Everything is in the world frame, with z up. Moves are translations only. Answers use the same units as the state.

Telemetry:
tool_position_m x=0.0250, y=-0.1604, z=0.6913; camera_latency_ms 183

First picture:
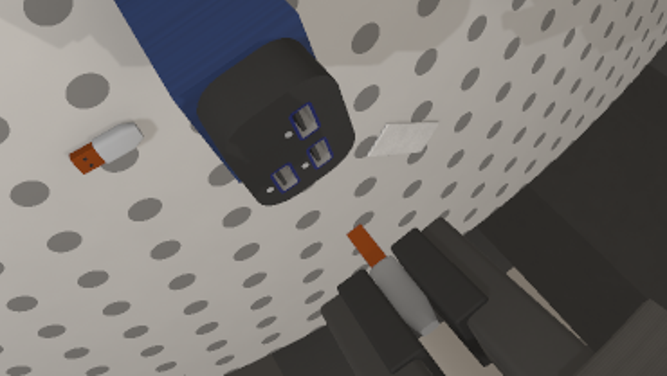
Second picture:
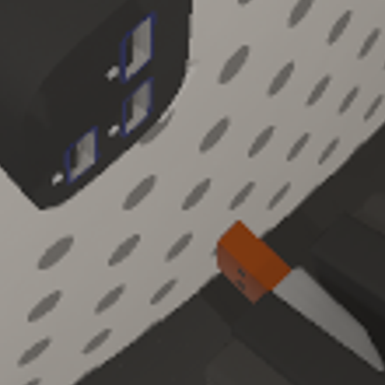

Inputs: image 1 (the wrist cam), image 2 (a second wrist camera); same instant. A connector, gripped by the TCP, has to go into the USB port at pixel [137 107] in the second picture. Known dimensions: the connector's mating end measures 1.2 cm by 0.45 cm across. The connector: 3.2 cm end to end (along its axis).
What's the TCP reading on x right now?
0.0250
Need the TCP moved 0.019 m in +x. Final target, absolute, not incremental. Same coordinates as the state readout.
x=0.0440, y=-0.1604, z=0.6913
